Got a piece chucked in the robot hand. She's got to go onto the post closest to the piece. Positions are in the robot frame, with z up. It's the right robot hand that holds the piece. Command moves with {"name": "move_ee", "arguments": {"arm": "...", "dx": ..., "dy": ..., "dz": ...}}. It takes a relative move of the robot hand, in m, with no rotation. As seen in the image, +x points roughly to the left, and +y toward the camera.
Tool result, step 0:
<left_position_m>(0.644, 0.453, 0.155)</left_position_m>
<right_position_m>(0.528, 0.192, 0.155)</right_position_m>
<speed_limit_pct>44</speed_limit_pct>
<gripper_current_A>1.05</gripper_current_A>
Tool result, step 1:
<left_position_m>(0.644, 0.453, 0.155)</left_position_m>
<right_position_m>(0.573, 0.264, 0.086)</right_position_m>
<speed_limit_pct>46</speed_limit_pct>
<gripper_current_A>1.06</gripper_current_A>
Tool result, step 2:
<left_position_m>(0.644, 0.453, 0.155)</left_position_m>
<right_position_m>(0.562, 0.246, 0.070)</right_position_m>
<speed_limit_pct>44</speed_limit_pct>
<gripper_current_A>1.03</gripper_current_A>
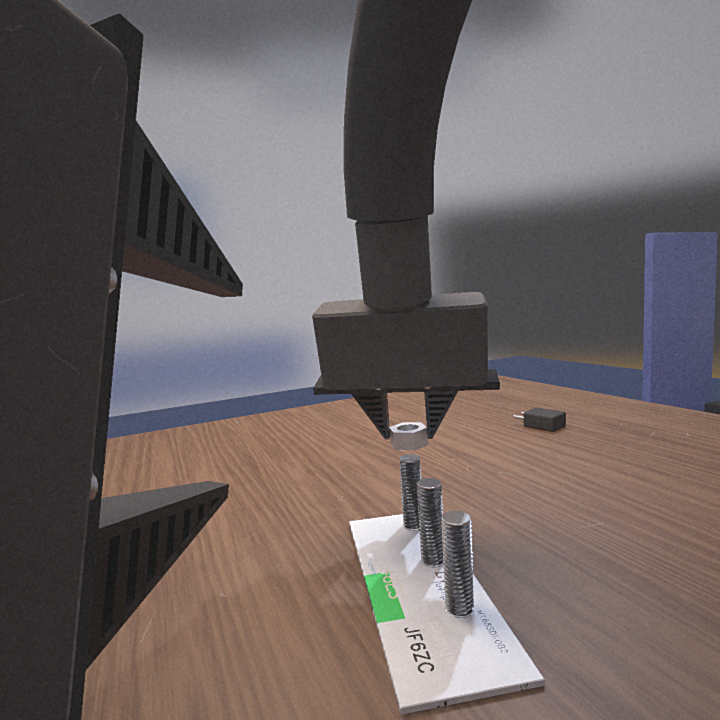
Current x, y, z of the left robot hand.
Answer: (0.644, 0.453, 0.155)
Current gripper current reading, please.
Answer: 1.03 A
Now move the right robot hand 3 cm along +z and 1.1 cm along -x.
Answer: {"name": "move_ee", "arguments": {"arm": "right", "dx": -0.011, "dy": 0.000, "dz": 0.030}}
